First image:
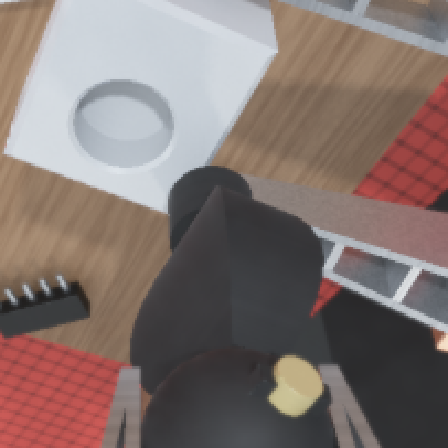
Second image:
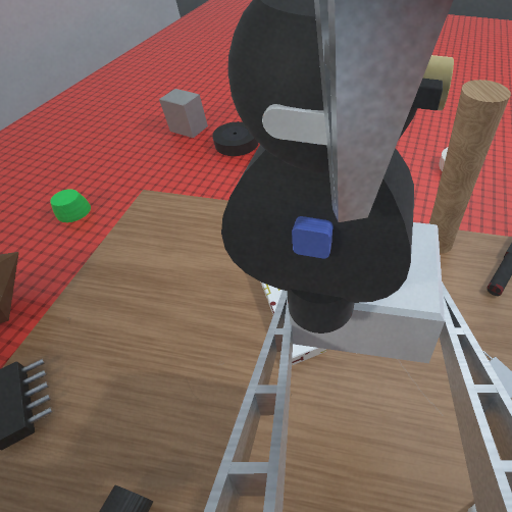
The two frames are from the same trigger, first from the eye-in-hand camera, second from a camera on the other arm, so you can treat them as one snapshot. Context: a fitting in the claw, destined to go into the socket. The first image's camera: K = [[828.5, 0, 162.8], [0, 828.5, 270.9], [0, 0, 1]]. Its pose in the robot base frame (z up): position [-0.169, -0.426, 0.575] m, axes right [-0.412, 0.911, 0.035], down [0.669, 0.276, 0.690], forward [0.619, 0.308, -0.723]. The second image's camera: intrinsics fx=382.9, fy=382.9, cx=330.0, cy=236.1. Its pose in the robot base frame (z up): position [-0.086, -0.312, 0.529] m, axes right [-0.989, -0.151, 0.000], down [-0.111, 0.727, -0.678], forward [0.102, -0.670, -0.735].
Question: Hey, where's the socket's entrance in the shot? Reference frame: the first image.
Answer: (123, 128)

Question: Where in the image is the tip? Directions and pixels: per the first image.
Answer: (209, 198)

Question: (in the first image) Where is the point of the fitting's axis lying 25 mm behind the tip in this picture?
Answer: (218, 278)

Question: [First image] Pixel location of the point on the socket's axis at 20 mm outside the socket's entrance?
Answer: (116, 189)

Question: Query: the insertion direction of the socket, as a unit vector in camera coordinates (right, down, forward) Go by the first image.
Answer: [0.02, -0.67, 0.74]

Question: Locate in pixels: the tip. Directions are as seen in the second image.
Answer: (321, 305)

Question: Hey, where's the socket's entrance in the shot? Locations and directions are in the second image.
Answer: (354, 254)

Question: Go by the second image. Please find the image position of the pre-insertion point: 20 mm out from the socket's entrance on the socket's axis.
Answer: (358, 205)

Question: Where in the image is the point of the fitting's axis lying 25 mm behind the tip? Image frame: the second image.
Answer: (322, 243)

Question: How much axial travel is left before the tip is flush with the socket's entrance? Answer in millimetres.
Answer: 2.1 mm

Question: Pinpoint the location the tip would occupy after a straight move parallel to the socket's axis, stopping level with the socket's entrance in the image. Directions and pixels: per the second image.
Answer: (321, 310)

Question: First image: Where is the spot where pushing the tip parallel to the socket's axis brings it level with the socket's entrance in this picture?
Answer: (209, 192)

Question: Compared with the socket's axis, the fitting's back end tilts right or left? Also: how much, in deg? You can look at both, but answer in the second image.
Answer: 1 deg right

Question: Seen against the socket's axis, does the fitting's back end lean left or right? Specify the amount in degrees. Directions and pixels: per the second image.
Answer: 1 deg right

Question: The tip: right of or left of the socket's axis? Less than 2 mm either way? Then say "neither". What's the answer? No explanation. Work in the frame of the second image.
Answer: left

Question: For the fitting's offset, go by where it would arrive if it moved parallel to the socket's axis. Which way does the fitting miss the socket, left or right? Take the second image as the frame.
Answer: left

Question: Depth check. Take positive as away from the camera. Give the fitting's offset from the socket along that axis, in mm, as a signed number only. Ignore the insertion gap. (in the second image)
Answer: -21.8

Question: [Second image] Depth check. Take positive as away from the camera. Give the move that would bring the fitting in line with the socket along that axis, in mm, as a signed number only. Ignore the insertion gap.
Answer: +21.8

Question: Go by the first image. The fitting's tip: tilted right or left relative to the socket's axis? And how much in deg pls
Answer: 2 deg left
